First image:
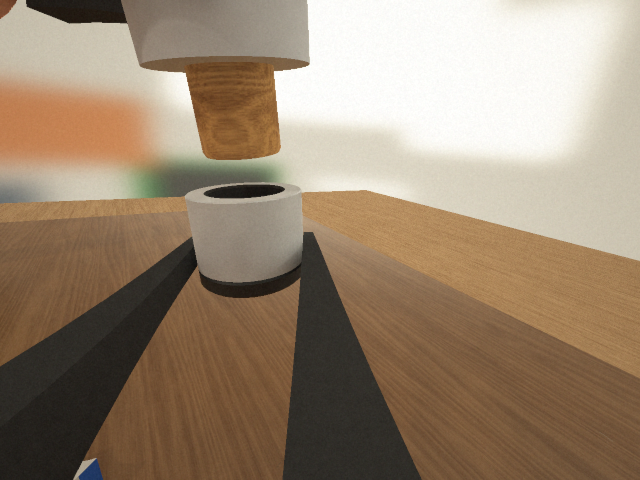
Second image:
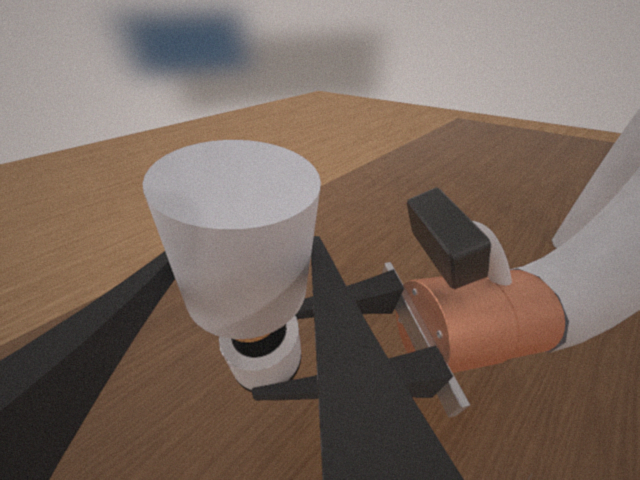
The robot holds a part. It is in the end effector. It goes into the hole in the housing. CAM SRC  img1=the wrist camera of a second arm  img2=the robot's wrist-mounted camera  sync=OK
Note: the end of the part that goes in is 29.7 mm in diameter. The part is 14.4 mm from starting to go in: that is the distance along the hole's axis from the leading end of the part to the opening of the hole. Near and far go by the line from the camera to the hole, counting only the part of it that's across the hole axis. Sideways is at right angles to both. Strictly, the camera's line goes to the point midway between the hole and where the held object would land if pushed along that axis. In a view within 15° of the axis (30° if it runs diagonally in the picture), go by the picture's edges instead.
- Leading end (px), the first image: (243, 152)
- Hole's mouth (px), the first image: (245, 190)
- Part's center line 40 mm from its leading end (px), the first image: (224, 25)
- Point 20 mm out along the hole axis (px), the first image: (239, 137)
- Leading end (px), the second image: (251, 317)
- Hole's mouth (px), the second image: (259, 330)
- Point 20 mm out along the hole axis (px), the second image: (253, 311)
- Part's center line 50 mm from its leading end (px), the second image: (245, 252)
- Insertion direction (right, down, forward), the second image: [0.01, 0.73, 0.69]
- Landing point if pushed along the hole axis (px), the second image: (255, 330)
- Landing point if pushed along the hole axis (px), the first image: (247, 189)
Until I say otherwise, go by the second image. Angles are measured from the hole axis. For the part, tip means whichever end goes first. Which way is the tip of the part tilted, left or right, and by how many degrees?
Left, 7 degrees
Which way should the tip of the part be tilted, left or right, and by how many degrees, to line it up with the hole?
Right, 7 degrees
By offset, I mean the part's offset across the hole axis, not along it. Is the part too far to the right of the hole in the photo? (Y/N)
N
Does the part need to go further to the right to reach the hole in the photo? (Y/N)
Y
